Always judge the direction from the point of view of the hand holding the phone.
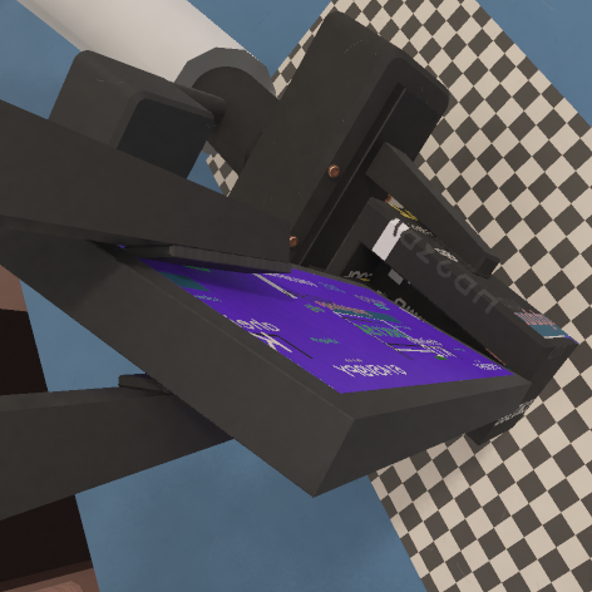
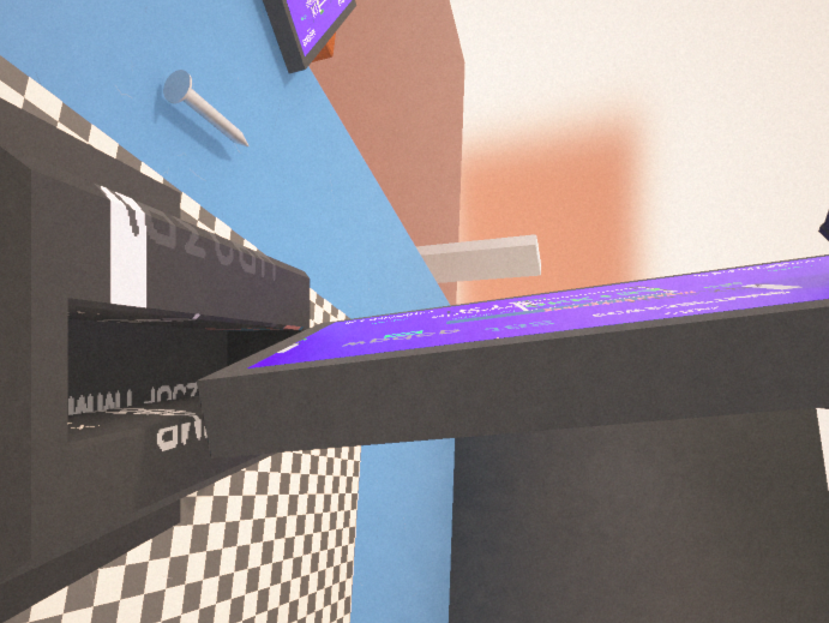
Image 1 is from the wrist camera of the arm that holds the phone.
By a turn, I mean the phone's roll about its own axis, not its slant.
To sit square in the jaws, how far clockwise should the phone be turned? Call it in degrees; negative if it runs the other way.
-26
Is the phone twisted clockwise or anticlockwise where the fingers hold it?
Clockwise
